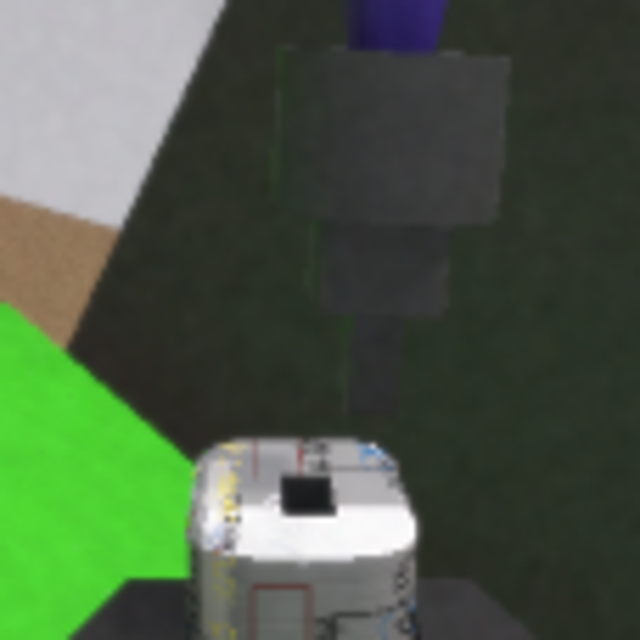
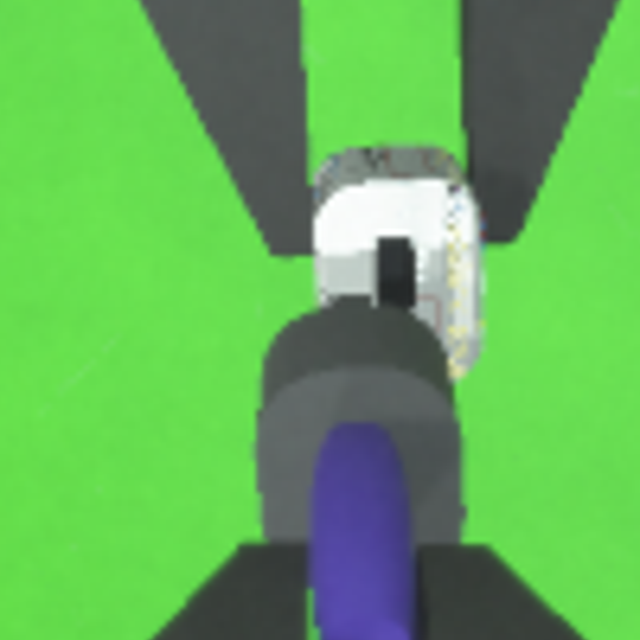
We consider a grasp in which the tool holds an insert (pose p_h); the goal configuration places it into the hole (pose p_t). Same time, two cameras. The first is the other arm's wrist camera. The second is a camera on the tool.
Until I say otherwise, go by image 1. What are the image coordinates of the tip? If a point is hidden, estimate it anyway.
[365, 400]
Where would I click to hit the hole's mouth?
[307, 494]
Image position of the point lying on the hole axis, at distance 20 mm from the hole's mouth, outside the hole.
[308, 297]
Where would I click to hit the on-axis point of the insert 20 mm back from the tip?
[379, 204]
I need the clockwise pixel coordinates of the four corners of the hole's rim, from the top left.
[280, 474], [330, 474], [336, 515], [282, 515]
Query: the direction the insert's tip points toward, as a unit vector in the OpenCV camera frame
[-0.05, 0.98, 0.18]
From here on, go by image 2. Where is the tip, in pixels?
[354, 331]
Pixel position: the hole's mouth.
[395, 275]
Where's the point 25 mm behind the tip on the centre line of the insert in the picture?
[358, 435]
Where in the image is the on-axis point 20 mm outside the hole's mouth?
[411, 345]
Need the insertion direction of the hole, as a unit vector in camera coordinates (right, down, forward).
[-0.04, -0.35, 0.94]
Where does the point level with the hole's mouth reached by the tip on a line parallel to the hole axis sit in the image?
[350, 302]
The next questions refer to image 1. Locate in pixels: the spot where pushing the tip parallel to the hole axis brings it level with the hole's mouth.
[364, 481]
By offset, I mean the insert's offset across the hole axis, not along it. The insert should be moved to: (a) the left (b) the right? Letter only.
a
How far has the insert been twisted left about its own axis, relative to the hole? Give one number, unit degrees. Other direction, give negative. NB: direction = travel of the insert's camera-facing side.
-1
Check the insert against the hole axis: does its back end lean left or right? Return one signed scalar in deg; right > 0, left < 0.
3
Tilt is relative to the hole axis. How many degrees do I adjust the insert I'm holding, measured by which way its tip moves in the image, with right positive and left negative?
3°
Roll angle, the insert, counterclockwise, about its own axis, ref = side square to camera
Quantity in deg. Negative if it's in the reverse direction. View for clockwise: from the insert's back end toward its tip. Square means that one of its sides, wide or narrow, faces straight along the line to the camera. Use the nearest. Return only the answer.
8
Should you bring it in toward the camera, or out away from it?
In toward the camera
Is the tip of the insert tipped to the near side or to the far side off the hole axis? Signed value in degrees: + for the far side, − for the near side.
0
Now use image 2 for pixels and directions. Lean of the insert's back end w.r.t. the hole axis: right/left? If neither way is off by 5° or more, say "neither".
neither
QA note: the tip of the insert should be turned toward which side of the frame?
Left
